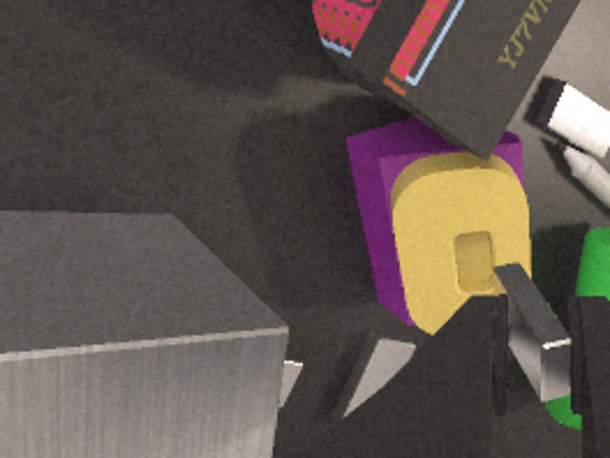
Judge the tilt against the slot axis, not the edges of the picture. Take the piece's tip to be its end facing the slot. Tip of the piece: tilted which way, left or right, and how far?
8° to the left
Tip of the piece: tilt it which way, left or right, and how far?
8° to the right
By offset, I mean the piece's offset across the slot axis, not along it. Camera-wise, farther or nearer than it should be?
Nearer
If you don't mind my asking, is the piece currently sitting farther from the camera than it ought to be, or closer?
closer
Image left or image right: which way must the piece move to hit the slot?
Image left
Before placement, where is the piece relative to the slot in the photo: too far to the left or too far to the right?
It's too far to the right.
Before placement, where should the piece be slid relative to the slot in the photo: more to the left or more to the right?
It should be slid more to the left.
